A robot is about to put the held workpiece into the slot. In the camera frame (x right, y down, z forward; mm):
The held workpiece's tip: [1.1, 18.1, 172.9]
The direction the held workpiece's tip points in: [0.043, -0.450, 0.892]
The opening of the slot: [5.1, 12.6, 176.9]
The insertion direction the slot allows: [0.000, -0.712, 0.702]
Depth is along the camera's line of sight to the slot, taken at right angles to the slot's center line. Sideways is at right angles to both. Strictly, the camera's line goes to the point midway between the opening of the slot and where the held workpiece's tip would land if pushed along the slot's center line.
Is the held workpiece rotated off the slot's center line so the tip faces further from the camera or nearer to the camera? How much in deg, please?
Further, 19 deg
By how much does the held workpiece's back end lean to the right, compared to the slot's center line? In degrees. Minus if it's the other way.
-2
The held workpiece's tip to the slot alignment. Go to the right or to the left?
Right
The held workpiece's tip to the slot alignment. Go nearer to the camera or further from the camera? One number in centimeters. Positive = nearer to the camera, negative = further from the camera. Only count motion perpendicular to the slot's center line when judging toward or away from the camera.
0.1
